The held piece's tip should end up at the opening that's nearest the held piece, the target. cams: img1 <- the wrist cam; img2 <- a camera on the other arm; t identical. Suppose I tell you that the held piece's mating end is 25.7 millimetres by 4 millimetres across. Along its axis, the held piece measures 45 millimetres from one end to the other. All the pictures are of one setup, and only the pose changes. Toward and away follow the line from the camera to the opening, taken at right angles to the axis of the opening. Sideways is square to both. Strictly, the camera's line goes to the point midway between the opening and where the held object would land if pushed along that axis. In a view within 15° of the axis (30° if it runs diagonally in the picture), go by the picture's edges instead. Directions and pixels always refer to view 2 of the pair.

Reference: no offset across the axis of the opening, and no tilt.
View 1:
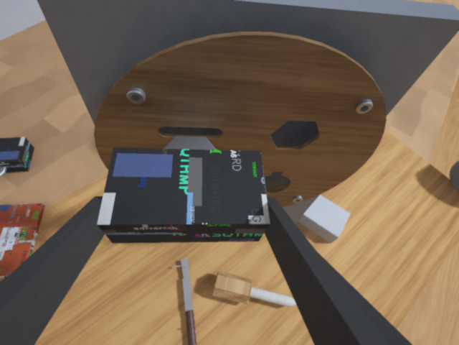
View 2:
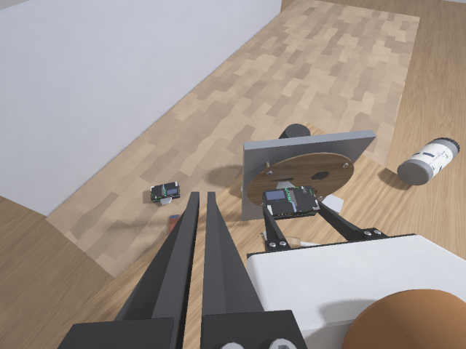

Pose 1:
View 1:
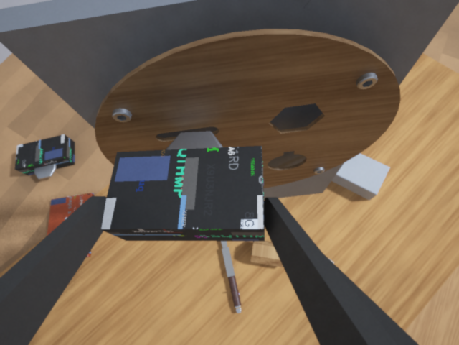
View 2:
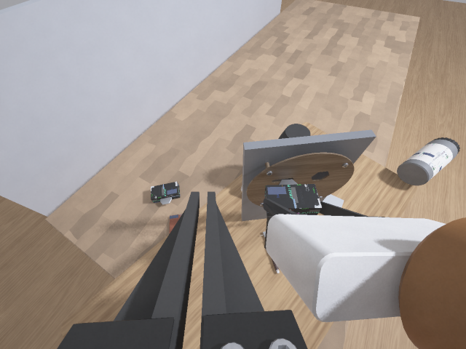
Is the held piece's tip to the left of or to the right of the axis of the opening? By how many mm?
right, 5.4 mm
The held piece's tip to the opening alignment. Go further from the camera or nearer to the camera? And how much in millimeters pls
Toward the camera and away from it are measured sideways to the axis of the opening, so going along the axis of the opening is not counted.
further, 1.6 mm
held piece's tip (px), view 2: (287, 180)
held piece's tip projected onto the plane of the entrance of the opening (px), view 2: (286, 178)
